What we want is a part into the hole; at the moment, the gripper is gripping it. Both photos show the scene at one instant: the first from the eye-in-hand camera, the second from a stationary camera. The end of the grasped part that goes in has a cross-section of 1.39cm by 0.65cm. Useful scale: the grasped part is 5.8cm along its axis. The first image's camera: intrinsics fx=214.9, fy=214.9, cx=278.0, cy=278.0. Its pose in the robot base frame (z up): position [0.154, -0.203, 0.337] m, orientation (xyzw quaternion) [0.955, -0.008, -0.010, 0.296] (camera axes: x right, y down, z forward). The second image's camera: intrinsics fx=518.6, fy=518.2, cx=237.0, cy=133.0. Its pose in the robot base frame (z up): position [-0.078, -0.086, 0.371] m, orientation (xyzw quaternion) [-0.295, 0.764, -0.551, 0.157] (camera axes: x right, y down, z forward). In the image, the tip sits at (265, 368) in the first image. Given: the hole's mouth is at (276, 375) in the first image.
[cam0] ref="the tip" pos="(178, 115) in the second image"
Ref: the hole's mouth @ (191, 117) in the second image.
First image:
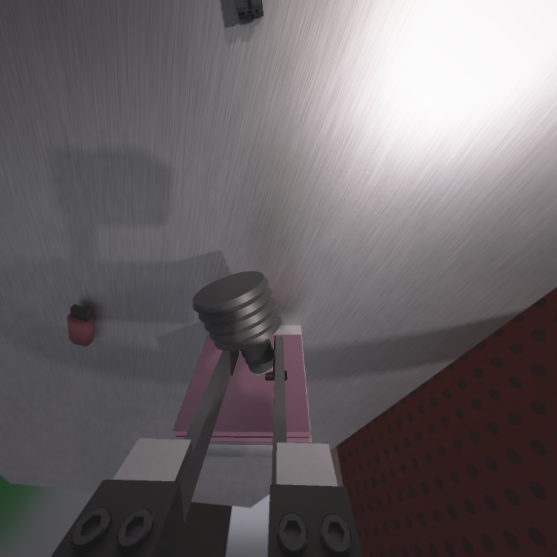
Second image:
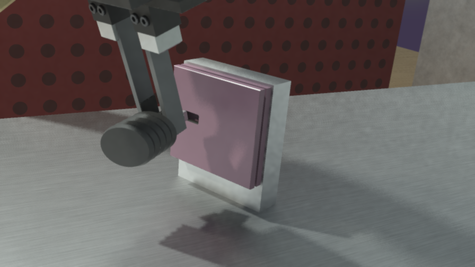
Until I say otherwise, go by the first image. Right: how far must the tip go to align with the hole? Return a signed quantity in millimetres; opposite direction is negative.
6.0
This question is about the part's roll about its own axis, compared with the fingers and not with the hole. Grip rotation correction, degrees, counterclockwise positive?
-11°
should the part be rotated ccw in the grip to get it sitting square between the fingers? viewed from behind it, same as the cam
no
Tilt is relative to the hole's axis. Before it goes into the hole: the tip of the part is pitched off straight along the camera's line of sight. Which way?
Toward the lens
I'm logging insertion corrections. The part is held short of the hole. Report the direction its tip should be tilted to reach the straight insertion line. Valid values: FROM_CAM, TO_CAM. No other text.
FROM_CAM
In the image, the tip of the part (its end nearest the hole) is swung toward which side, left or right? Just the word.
right
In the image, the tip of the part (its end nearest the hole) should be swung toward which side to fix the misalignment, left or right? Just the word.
left
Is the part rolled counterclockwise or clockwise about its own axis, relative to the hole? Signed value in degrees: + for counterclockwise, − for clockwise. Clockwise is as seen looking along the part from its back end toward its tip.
12
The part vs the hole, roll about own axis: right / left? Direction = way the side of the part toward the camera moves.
right
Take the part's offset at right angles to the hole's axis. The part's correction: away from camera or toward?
Away from the camera.
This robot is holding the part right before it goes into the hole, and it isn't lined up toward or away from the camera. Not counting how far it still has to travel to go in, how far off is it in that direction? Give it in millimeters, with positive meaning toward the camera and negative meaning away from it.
+5.9 mm
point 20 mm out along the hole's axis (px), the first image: (275, 356)
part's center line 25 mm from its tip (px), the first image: (251, 338)
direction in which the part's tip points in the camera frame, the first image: [0.26, 0.83, 0.49]
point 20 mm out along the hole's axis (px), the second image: (169, 123)
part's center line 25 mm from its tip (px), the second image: (157, 127)
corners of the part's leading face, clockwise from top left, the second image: (169, 110), (186, 110), (188, 119), (170, 119)
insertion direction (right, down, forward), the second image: [0.62, -0.22, 0.75]
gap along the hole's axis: 17.7 mm
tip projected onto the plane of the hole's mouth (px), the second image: (197, 110)
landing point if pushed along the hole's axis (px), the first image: (267, 385)
